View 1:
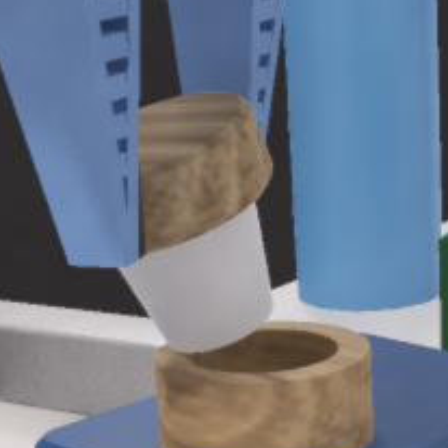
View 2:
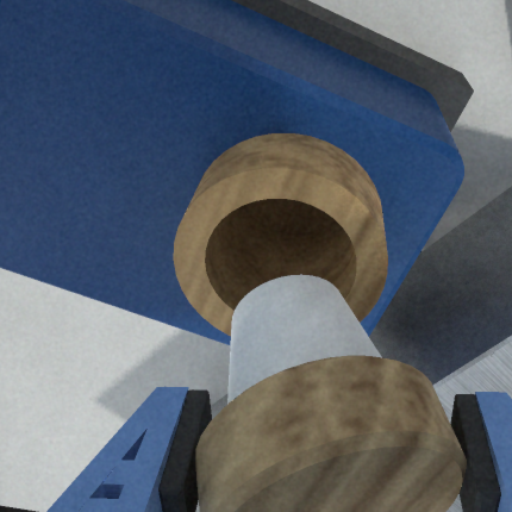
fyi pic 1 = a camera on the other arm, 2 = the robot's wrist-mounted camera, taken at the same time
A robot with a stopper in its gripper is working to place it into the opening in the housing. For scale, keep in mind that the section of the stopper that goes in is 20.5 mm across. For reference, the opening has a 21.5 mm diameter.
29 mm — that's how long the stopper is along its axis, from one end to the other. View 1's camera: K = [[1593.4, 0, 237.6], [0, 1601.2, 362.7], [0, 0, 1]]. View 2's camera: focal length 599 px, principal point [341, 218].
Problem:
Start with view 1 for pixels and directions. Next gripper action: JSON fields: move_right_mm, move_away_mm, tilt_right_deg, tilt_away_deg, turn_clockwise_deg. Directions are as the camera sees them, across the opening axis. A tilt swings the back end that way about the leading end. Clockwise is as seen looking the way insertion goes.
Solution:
{"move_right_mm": 5.6, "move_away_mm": -1.2, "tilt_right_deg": 16, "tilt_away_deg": 10, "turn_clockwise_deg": 0}
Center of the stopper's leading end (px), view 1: [220, 322]
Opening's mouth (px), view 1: [262, 350]
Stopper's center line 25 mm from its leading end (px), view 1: [156, 161]
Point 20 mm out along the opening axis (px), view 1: [254, 208]
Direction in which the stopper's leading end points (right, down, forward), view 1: [0.33, 0.84, 0.43]
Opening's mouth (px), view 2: [281, 266]
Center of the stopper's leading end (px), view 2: [288, 315]
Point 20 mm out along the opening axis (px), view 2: [265, 364]
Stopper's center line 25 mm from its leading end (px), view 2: [334, 485]
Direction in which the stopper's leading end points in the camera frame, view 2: [-0.27, -0.62, 0.74]
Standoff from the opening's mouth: 4 mm
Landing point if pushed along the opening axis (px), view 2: [290, 298]
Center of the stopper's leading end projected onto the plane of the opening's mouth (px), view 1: [222, 350]
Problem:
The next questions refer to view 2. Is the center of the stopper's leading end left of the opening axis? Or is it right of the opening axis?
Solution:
Right
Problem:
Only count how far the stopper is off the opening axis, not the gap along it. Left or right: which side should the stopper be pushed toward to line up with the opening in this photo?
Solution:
left
